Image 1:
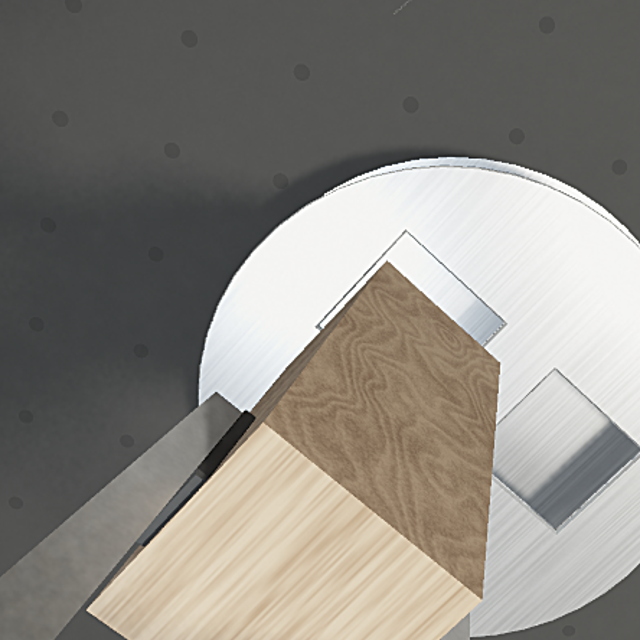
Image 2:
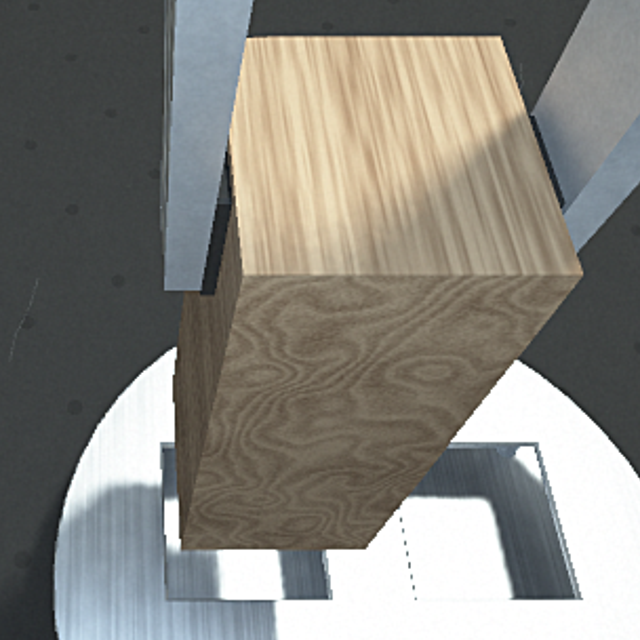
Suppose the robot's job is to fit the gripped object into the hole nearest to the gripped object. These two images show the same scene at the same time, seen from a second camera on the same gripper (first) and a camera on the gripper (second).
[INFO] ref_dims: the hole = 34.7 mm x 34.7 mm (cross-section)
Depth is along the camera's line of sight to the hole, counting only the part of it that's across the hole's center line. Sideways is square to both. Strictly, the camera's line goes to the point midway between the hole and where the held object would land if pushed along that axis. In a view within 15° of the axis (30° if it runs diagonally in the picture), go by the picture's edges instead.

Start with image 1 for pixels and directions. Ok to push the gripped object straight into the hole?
Yes. It's lined up and straight, so slide it straight in.
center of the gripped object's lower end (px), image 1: [394, 364]
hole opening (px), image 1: [411, 325]
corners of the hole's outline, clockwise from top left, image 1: [405, 232], [504, 323], [416, 412], [318, 326]
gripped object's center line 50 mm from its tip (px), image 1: [353, 455]
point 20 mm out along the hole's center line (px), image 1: [401, 347]
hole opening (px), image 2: [242, 517]
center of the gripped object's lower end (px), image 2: [263, 461]
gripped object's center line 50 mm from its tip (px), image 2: [310, 339]
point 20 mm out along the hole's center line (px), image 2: [254, 486]
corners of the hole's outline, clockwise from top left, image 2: [162, 444], [309, 444], [330, 597], [168, 597]
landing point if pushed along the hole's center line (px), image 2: [242, 517]
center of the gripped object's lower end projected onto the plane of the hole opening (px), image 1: [411, 325]
